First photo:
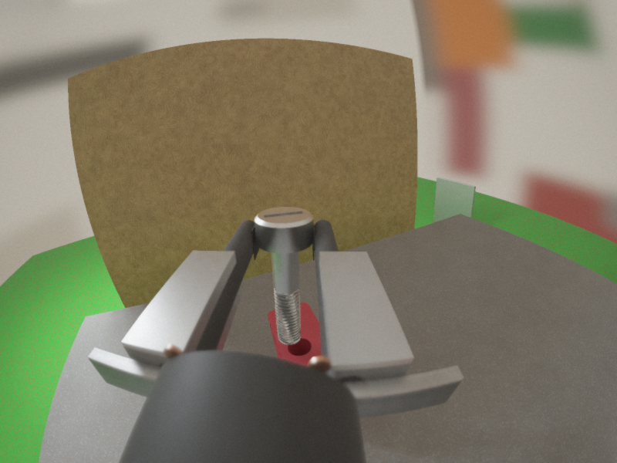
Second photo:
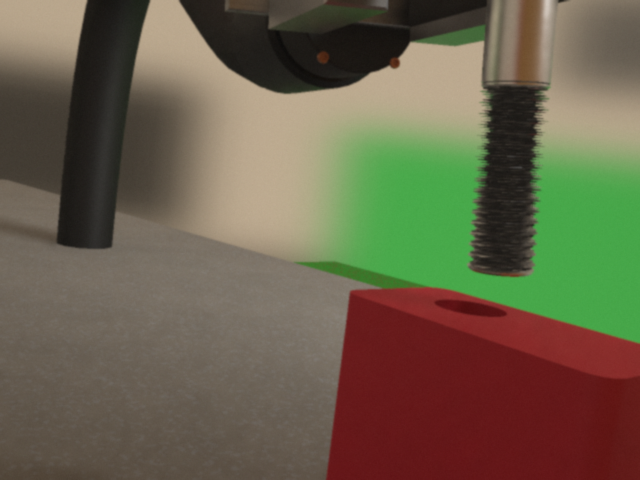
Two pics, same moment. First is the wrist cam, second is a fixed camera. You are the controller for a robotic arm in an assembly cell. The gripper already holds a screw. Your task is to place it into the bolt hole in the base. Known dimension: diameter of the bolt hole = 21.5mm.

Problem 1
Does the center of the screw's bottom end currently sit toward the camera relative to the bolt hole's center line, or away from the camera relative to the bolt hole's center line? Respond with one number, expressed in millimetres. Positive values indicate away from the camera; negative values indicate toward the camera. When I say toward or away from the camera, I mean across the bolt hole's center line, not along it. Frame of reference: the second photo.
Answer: 3
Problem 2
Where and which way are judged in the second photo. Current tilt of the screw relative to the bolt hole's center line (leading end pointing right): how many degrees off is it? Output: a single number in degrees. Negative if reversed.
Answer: 4
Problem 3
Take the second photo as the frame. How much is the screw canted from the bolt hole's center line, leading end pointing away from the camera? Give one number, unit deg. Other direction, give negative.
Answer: 3
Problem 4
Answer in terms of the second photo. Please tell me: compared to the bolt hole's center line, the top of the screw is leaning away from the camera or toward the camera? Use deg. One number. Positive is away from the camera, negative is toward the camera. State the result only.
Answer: -3
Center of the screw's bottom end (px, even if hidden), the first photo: [289, 337]
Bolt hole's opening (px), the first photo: [299, 346]
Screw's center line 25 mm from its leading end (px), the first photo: [288, 316]
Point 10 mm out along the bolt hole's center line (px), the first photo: [298, 339]
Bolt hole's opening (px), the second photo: [470, 307]
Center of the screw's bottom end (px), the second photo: [500, 270]
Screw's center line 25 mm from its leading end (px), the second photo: [507, 187]
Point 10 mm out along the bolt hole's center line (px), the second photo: [475, 275]
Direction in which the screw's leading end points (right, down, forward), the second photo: [-0.04, 0.99, 0.15]
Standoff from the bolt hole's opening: 12 mm
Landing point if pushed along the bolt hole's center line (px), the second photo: [494, 309]
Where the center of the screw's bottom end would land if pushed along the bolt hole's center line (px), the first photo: [291, 346]
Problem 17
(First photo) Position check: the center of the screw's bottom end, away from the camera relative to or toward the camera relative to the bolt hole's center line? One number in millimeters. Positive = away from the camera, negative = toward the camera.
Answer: 2
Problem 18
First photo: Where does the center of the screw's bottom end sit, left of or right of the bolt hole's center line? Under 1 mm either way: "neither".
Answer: Left
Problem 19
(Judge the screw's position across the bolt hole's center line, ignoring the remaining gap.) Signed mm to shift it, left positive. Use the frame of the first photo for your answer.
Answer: -7 mm
